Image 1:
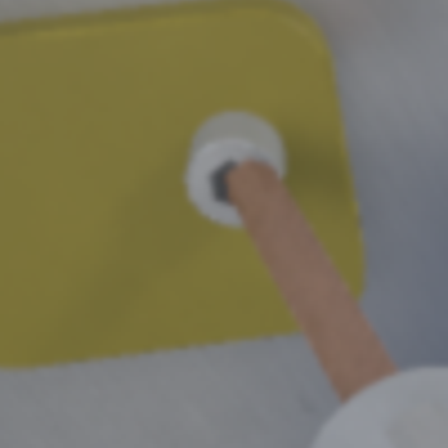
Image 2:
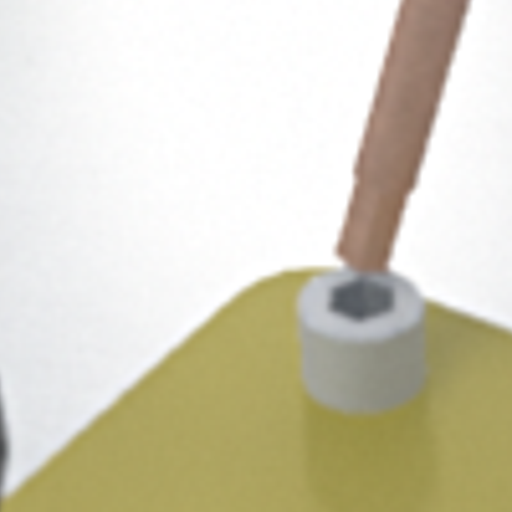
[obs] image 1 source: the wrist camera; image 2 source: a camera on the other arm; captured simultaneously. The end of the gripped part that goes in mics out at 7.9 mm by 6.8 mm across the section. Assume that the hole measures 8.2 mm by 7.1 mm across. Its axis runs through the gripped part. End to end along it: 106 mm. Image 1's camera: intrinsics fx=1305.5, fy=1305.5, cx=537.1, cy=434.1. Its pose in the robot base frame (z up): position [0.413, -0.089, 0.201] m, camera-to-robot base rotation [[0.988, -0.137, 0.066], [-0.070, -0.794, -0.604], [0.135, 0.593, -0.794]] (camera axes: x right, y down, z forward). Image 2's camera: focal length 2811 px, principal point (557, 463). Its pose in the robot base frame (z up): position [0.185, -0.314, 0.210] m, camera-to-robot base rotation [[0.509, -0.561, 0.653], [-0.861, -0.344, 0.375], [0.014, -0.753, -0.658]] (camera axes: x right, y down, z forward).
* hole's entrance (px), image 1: (234, 184)
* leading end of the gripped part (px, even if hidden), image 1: (249, 180)
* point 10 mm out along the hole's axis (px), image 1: (231, 215)
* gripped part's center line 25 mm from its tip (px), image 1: (304, 273)
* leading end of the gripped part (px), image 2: (360, 259)
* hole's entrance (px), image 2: (361, 299)
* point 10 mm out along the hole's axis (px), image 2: (358, 226)
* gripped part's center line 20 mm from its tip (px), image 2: (407, 98)
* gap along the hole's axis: 3.1 mm
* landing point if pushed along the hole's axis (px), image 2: (361, 281)
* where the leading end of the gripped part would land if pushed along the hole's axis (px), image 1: (250, 171)
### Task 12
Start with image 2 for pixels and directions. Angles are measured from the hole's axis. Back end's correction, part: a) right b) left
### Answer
b
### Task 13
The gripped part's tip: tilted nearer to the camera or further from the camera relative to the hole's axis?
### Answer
nearer
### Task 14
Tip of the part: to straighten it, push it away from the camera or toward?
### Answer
Away
